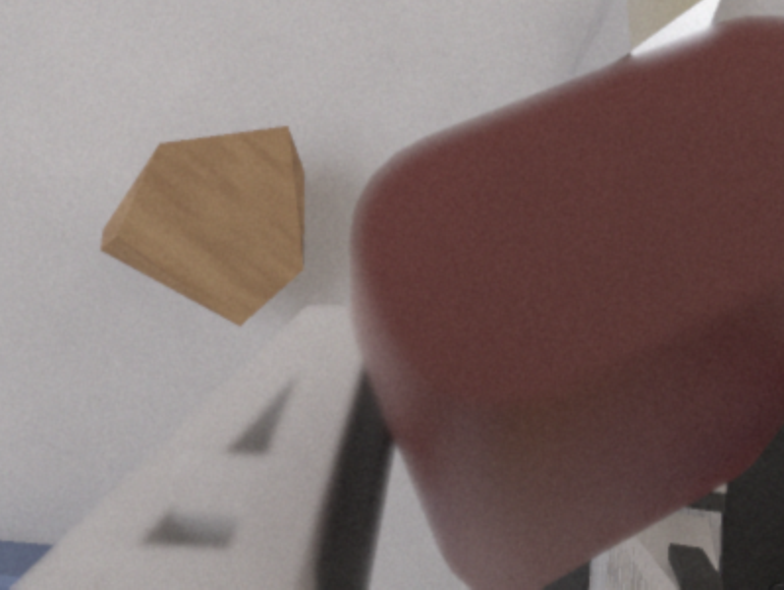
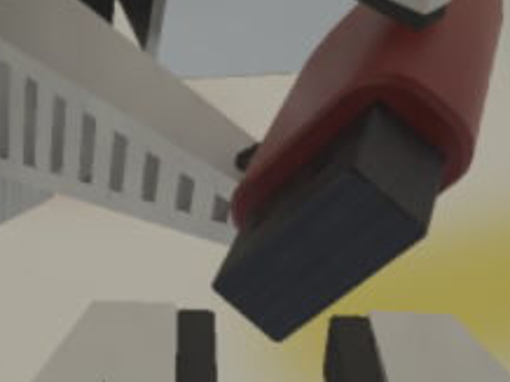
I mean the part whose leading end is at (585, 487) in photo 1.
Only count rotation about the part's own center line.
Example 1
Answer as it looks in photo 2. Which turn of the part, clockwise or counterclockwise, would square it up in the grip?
counterclockwise

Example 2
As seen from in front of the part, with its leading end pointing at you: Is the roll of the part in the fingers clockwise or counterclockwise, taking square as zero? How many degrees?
28.1 degrees clockwise

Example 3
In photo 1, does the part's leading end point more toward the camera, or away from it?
away

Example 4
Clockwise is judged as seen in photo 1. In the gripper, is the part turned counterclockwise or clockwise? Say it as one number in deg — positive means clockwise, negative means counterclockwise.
-28.1
